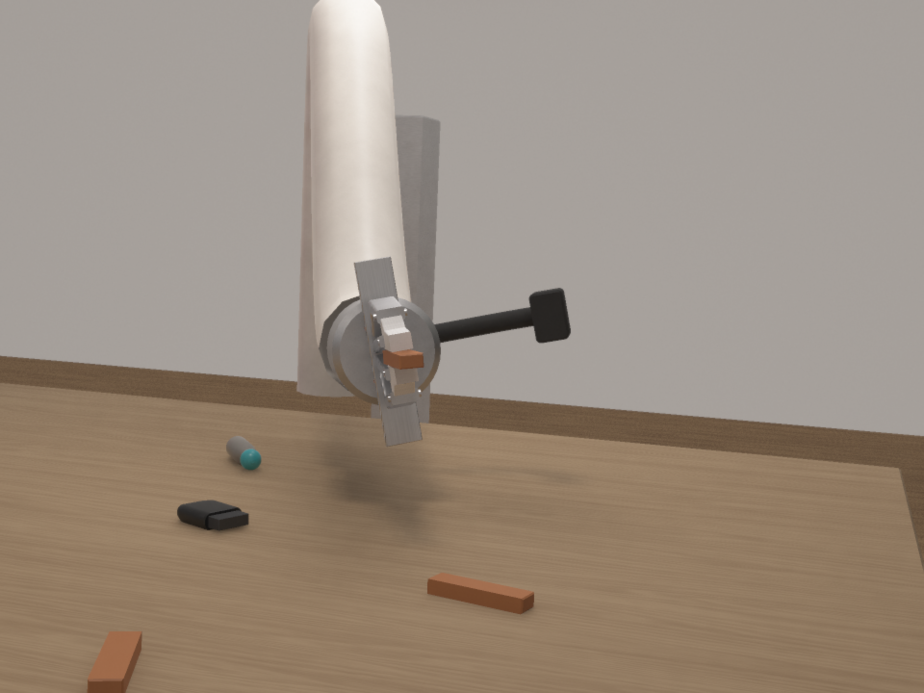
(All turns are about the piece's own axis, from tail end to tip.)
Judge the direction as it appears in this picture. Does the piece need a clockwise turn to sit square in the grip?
no
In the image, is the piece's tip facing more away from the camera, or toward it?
toward
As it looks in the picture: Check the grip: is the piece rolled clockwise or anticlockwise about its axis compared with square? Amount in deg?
6° clockwise
